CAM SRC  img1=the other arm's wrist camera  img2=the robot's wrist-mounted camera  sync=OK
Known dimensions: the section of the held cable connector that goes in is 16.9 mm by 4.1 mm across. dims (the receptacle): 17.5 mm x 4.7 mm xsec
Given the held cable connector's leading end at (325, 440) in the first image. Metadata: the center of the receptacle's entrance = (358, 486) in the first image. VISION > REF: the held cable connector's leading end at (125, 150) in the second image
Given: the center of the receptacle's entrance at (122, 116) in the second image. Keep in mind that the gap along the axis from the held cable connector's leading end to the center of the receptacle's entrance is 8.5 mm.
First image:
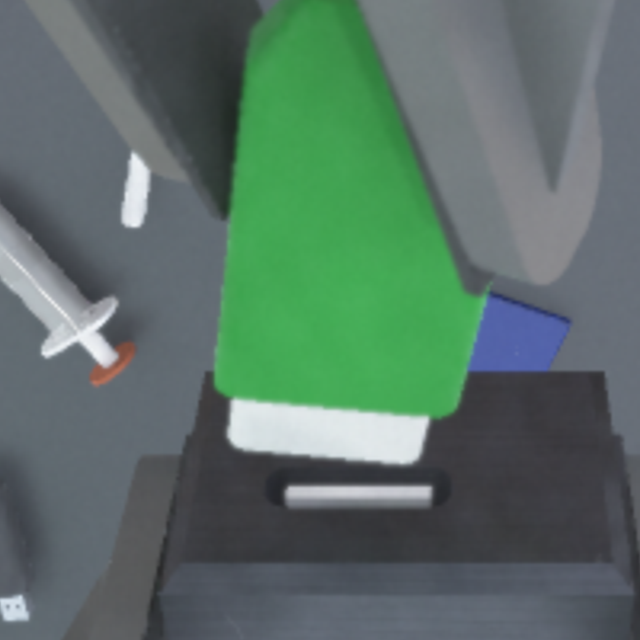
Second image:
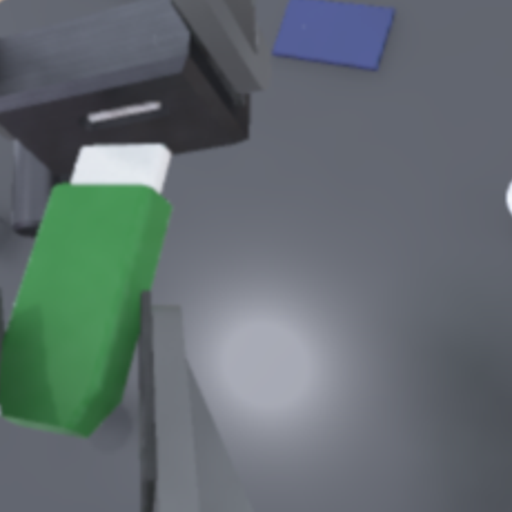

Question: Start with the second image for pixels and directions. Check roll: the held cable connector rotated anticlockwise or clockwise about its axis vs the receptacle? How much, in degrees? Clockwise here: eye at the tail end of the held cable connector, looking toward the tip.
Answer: 2.3° anticlockwise
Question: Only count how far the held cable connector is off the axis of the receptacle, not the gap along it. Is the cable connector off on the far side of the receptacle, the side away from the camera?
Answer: No
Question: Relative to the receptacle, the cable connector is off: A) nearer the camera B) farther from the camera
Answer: A
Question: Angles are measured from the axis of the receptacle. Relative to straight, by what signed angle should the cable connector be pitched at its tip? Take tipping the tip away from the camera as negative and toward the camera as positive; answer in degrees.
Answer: -5.5°
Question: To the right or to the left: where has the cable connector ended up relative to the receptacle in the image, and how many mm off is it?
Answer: To the right, 1 mm
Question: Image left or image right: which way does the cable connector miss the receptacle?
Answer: Image right
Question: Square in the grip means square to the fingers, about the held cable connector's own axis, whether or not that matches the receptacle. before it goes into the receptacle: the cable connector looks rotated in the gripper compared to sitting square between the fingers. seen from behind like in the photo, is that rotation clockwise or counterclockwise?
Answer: counterclockwise
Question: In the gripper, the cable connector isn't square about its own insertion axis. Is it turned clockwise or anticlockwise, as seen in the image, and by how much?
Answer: anticlockwise, 32.8°
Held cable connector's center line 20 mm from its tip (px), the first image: (356, 273)
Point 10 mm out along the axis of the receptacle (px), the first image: (353, 413)
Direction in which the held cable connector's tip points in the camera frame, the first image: [-0.18, 0.79, 0.59]
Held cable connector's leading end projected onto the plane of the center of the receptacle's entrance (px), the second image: (130, 108)
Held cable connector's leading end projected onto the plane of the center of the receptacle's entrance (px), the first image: (330, 501)
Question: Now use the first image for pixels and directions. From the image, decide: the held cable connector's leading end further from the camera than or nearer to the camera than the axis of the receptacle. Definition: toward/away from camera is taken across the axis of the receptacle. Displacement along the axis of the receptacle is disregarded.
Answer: Nearer
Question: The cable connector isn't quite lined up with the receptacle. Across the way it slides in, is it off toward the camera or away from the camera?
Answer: toward
